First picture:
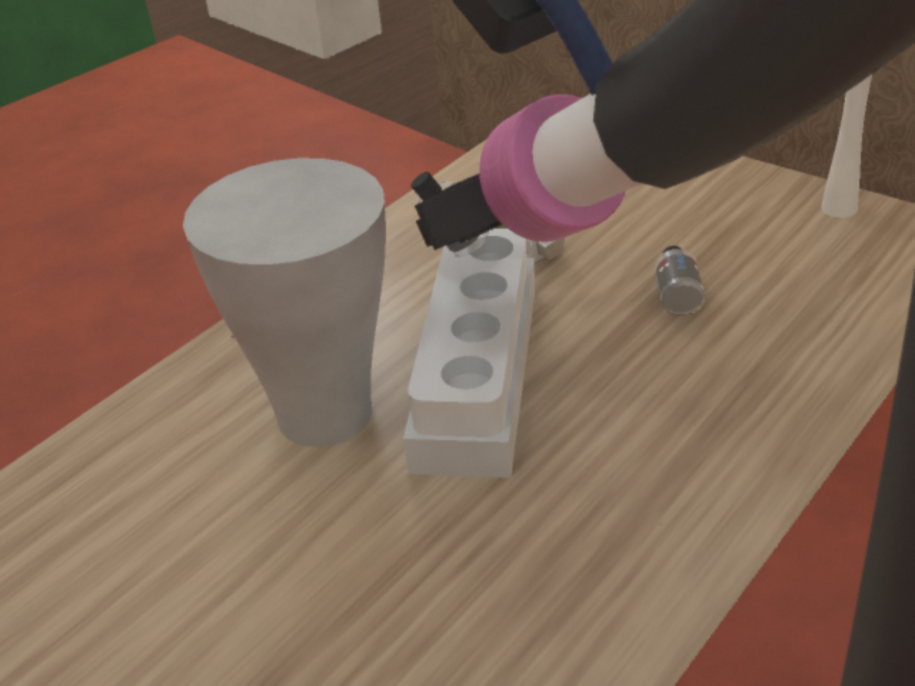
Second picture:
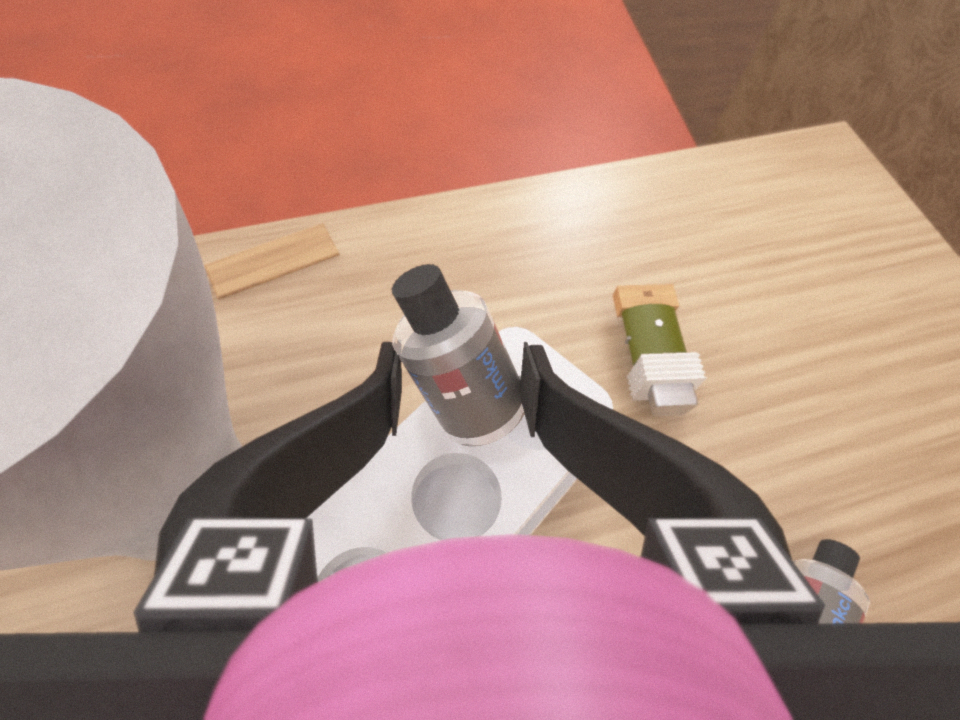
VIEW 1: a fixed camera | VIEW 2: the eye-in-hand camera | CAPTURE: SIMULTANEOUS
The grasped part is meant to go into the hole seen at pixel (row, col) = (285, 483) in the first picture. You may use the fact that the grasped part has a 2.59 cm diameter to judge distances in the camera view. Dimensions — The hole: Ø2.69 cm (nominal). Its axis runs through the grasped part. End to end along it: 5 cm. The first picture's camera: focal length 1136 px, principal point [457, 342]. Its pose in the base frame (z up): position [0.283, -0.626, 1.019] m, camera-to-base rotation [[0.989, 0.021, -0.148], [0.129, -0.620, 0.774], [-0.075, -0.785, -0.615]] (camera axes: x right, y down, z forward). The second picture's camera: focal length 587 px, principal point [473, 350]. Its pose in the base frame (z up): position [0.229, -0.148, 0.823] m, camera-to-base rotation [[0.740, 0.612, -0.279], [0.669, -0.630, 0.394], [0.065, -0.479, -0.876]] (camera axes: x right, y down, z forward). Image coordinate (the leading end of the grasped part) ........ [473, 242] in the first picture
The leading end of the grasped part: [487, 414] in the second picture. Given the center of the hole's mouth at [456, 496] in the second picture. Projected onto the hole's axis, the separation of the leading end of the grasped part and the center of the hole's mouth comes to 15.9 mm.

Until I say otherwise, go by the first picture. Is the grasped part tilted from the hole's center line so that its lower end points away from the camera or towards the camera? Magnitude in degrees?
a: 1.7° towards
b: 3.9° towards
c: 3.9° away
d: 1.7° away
b
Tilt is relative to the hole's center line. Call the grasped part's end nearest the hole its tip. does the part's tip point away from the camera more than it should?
no
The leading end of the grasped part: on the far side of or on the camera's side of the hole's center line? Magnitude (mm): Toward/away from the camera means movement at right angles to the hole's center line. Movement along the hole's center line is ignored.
21 mm to the far side
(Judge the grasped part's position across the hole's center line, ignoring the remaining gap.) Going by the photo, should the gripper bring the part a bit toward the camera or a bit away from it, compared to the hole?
A bit toward the camera, 21 mm.
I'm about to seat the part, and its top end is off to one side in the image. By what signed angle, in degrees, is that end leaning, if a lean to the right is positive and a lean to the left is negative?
-32.1°
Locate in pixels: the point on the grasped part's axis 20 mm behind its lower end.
[452, 217]
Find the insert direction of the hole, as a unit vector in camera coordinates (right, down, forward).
[0.08, 0.78, 0.62]
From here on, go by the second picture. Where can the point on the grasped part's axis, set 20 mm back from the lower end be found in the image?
[461, 366]
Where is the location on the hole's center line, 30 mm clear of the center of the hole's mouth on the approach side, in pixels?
[461, 465]
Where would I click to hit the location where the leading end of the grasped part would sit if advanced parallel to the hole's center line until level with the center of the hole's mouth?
[482, 434]
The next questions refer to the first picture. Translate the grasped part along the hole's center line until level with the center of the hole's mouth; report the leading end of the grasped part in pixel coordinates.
[474, 265]
